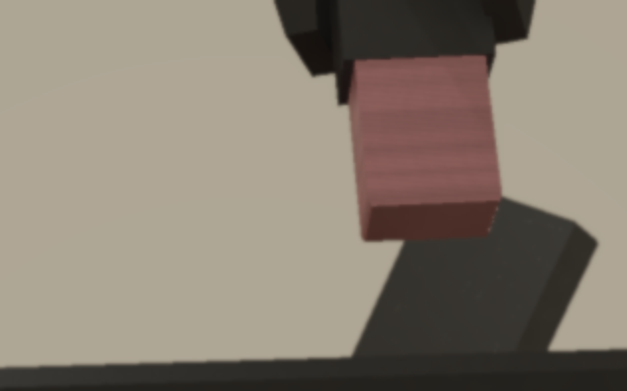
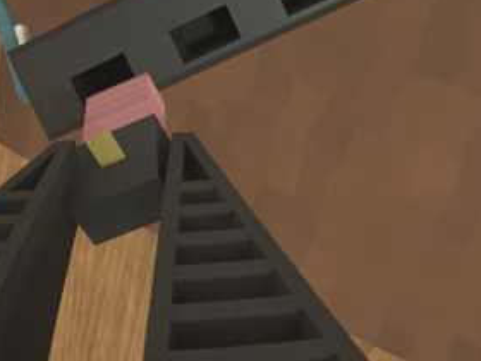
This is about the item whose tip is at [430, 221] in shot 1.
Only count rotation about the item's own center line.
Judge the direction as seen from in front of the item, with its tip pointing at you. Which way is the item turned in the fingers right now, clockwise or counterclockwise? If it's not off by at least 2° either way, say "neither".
clockwise
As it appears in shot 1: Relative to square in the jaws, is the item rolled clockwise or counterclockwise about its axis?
clockwise
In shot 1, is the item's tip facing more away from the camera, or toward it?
toward
